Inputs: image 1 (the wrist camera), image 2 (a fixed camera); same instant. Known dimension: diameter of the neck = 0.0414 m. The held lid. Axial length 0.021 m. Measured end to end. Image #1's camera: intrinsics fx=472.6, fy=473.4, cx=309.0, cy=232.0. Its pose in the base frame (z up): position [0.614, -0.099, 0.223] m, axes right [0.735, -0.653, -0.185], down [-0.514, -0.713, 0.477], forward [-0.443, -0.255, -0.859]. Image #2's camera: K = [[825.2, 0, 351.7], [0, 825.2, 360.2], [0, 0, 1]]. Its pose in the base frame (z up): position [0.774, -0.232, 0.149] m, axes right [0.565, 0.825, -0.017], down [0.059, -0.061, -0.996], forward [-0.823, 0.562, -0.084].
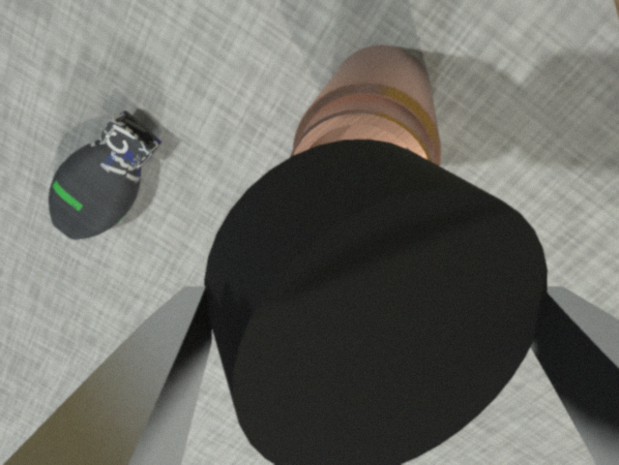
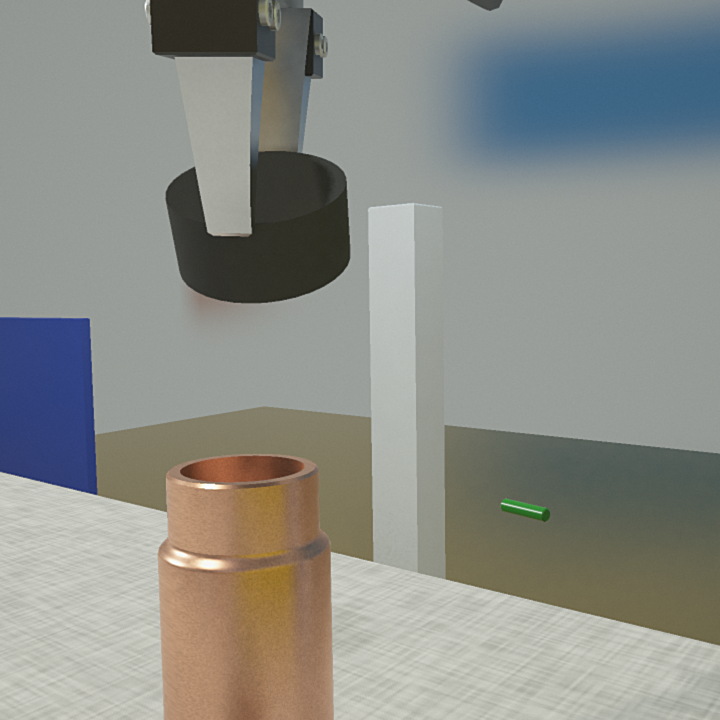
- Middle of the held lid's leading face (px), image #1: (340, 271)

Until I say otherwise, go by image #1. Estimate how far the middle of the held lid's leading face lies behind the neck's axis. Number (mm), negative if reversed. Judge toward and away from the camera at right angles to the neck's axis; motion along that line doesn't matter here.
-8.5

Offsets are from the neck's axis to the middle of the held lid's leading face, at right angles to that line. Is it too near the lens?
Yes
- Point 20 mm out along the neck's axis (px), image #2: (240, 395)
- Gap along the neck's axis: 56.5 mm
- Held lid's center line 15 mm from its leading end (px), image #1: (383, 325)
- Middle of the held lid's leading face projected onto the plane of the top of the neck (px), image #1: (367, 156)
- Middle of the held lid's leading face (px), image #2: (265, 259)
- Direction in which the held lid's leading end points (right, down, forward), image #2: [0.05, 0.81, 0.58]
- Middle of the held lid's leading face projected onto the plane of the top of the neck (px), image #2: (270, 470)

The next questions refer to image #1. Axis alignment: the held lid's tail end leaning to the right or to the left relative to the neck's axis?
Right

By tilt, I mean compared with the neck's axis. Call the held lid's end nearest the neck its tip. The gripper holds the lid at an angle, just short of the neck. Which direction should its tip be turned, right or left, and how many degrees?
Right, 30 degrees

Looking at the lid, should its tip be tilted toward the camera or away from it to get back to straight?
toward

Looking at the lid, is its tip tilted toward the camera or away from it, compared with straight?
away
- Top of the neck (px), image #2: (243, 468)
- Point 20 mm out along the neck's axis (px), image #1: (350, 216)
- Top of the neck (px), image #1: (358, 184)
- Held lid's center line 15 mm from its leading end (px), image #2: (259, 207)
